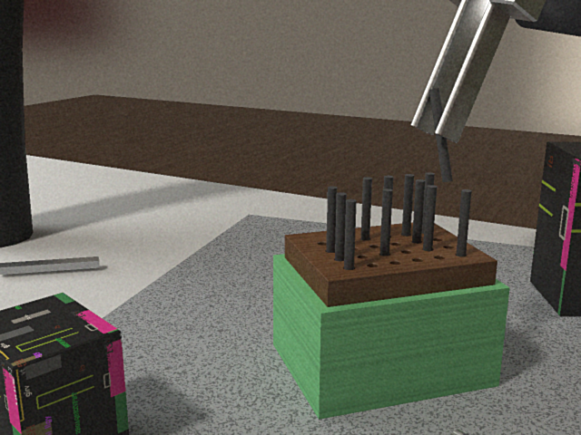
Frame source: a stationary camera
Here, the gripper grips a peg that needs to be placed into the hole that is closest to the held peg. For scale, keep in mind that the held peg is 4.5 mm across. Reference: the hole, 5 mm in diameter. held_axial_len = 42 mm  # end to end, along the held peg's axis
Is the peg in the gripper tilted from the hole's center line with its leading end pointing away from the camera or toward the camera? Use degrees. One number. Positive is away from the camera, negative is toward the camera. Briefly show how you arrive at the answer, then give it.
If it were straight, the peg would be seen about 76° from end-on
It's seen about 86° from end-on
Its rear end leans 86 - 76 = 10° away from the camera, so its leading end points toward the camera
Answer: -10
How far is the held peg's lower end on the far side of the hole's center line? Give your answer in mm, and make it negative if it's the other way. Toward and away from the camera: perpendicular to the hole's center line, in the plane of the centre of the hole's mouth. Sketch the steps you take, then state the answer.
Leading end at (447, 181), hole at (439, 257)
Gap along the axis ≈ 36.4 mm
Pushed straight in, it lands at (441, 256)
Its miss has a component of 0.9 px away from the camera
Scale that way ≈ 0.74 px/mm
Offset = 0.9 / 0.74 = 1.2 mm
Answer: +1.2
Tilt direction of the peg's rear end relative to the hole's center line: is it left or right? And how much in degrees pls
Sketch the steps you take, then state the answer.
Leading end at (447, 181)
30 mm back along its center line: (438, 115)
If it were straight, that would be at (452, 115)
The difference has a component of 14.8 px left
At about 2.3 px/mm, that's 14.8 / 2.3 = 6.4 mm
Its rear end leans asin(6.4 / 30) = 12° that way, so its leading end points right
Answer: Left, 12 degrees
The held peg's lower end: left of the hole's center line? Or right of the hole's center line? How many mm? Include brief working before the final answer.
Leading end at (447, 181), hole at (439, 257)
Gap along the axis ≈ 36.4 mm
Pushed straight in, it lands at (441, 256)
Its miss has a component of 2.3 px right
Scale that way ≈ 2.19 px/mm
Offset = 2.3 / 2.19 = 1.1 mm
Answer: Right, 1.1 mm
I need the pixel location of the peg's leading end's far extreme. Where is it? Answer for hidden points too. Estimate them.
(447, 181)
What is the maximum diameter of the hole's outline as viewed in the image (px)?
11 px
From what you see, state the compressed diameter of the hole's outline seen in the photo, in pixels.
4 px
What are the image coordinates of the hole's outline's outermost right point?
(445, 257)
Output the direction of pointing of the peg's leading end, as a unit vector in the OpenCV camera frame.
[0.16, 0.98, 0.09]
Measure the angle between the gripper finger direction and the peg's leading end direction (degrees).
31 degrees
